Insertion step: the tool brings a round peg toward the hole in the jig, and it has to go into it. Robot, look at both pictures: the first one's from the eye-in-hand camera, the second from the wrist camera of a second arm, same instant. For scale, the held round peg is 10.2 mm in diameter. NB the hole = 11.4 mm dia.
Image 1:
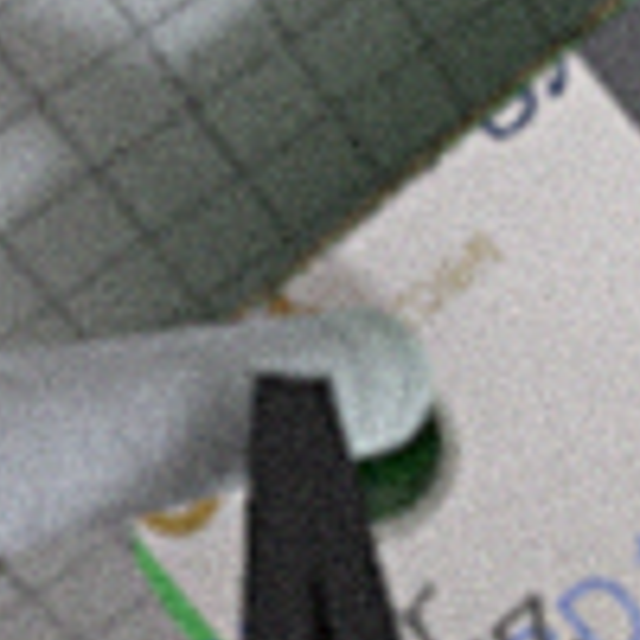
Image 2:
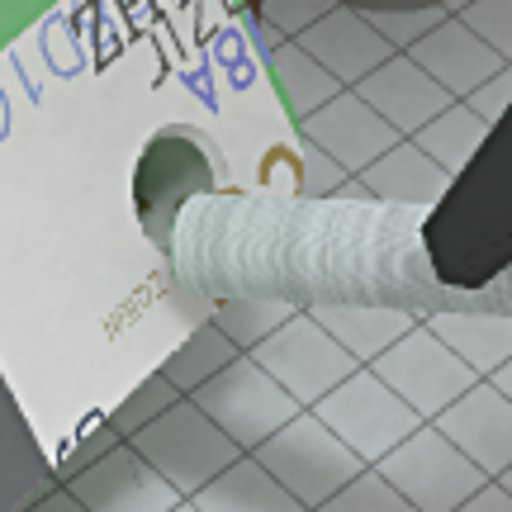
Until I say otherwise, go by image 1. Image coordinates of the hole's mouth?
(365, 449)

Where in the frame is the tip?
(370, 377)

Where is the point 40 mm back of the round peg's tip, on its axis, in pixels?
(99, 433)

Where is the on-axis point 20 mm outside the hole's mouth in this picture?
(345, 500)

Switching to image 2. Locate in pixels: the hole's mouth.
(182, 191)

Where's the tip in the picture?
(186, 243)

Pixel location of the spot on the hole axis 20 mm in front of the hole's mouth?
(331, 182)

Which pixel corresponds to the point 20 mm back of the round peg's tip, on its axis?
(374, 254)

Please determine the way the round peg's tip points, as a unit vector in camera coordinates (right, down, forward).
[-0.82, -0.07, 0.57]

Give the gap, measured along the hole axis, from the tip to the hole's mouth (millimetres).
1 mm

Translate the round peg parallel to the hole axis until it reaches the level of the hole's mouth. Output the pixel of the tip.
(176, 244)

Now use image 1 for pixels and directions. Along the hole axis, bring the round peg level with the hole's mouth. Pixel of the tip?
(372, 375)

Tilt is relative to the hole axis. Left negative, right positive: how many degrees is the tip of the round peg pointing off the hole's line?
19°

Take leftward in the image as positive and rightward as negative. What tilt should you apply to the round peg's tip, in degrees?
19°

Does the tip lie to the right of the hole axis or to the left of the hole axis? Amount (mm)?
0 mm

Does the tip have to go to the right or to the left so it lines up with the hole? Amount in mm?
0 mm

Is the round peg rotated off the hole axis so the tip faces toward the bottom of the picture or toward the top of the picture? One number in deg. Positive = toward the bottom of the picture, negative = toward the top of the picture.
+3

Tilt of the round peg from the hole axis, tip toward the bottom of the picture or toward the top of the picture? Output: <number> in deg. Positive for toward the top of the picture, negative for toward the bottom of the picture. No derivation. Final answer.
-3

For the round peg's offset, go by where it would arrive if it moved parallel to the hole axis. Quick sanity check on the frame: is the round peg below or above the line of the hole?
Above

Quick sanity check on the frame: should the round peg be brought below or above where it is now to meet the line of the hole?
Below

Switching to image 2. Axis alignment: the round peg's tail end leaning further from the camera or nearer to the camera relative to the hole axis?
further

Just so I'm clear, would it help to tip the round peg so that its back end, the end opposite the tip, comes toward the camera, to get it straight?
Yes
